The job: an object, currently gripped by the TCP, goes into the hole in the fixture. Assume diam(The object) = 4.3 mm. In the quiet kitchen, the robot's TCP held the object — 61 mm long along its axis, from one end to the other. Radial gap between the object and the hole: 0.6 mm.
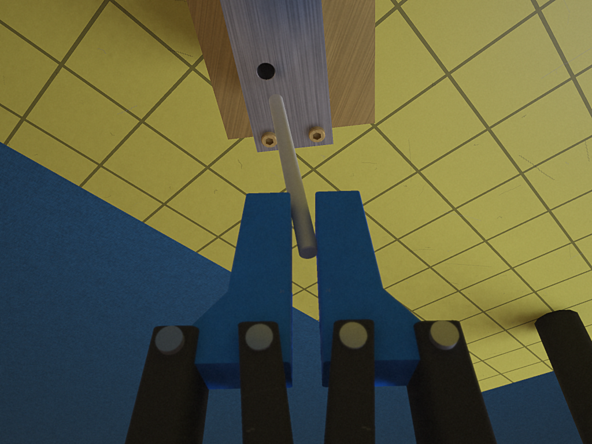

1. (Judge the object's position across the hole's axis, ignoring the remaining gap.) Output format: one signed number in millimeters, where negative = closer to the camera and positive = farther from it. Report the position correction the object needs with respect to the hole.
-4.3
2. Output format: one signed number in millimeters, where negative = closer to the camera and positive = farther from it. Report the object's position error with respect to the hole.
4.3
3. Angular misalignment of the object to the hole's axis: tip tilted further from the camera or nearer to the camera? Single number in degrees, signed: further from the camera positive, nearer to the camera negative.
1
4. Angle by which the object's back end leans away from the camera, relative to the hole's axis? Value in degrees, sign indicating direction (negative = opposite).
-1
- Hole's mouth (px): (265, 71)
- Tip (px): (275, 99)
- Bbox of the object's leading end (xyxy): [268, 93, 282, 106]
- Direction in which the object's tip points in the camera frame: [-0.15, -0.72, 0.67]
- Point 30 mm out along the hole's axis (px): (261, 128)
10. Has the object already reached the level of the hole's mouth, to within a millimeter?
No
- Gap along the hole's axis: 8.7 mm
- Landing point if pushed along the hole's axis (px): (276, 85)
